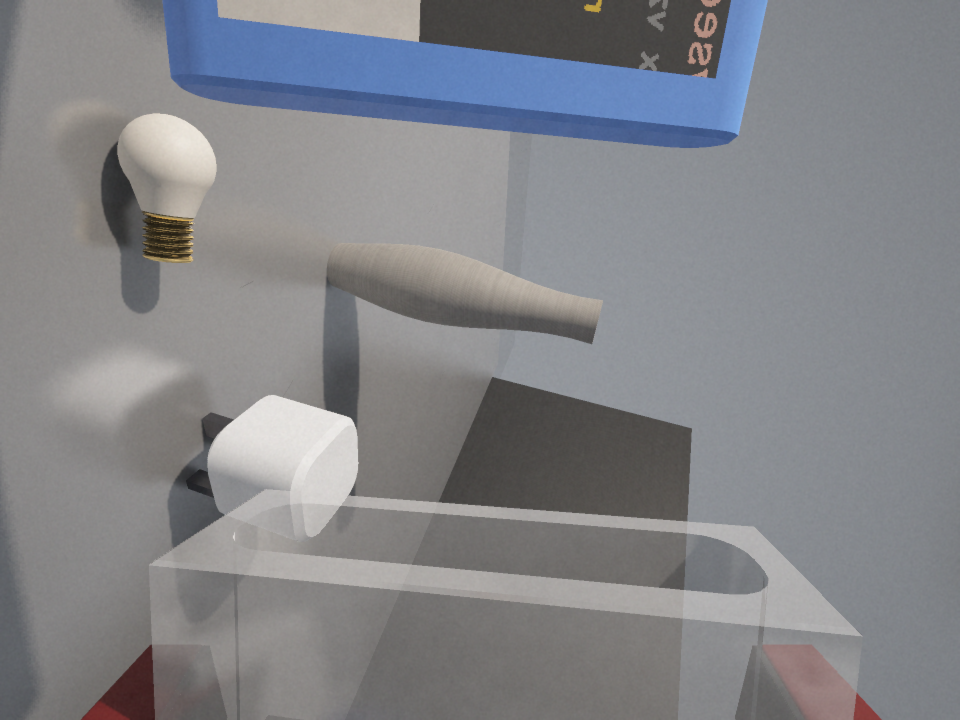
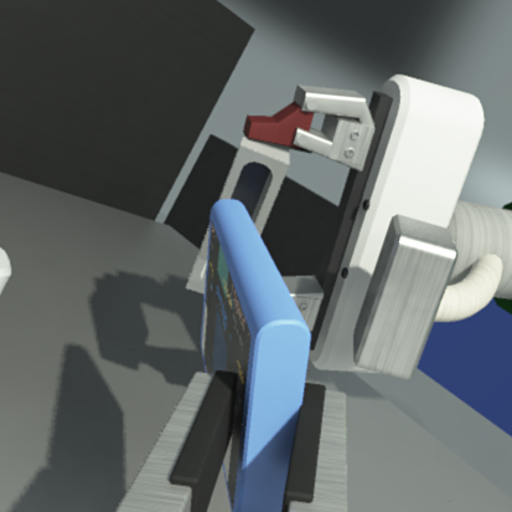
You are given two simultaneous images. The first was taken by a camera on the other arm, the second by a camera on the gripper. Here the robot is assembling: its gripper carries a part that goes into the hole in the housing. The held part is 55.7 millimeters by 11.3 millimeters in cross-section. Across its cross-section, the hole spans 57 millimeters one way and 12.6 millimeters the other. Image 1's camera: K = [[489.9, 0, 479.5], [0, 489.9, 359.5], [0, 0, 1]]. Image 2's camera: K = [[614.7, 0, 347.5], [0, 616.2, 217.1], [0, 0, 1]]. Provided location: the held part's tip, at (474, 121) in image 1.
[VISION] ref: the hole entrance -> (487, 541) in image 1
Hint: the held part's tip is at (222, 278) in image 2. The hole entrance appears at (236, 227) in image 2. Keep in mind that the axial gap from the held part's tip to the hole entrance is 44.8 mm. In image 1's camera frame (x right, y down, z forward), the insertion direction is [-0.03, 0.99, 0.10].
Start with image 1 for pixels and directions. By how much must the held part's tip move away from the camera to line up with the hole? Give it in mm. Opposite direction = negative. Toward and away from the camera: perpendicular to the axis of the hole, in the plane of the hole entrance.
-0.4

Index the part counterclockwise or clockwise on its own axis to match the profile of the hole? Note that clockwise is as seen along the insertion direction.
Clockwise

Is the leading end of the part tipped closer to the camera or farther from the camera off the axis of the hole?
Farther

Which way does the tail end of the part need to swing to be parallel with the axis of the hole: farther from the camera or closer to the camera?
Farther

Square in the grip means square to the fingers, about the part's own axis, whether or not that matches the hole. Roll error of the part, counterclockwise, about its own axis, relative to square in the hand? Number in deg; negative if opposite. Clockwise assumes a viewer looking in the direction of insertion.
0
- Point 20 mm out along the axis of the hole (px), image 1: (492, 362)
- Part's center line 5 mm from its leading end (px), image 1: (477, 65)
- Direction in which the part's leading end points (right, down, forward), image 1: [-0.07, 0.95, 0.31]
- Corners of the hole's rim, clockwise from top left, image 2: (246, 157), (276, 169), (226, 293), (197, 283)
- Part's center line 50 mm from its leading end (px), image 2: (245, 355)
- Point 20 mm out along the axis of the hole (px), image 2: (231, 245)
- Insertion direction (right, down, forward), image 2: [-0.09, -0.31, 0.95]
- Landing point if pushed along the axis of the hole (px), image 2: (233, 233)
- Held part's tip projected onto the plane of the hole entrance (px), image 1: (463, 539)
